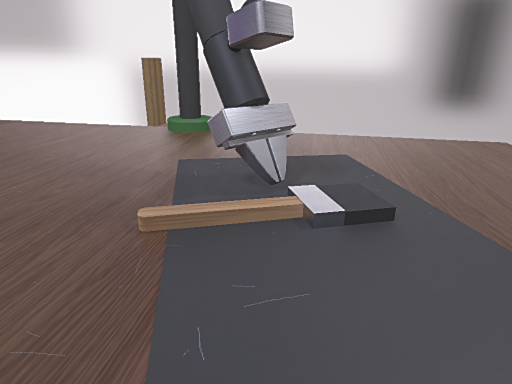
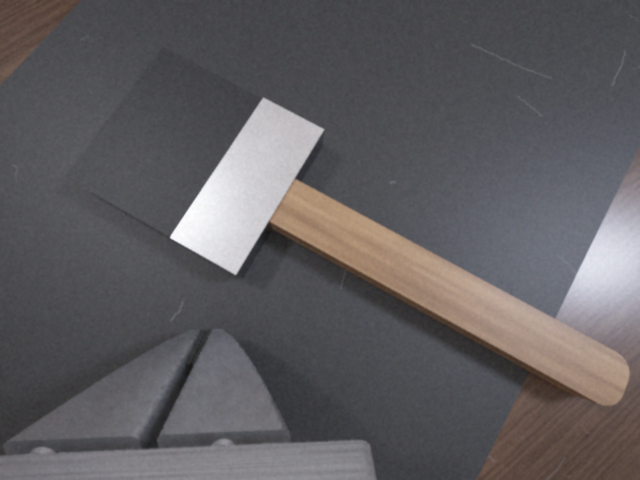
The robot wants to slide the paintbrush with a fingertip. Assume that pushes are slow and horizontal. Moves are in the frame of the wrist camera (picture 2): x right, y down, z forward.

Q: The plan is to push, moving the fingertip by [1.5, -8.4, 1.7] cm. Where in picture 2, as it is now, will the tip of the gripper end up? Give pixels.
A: [262, 107]

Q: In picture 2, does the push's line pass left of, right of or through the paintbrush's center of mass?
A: Left of it

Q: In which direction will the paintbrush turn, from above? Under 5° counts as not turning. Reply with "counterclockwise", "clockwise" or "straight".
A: clockwise
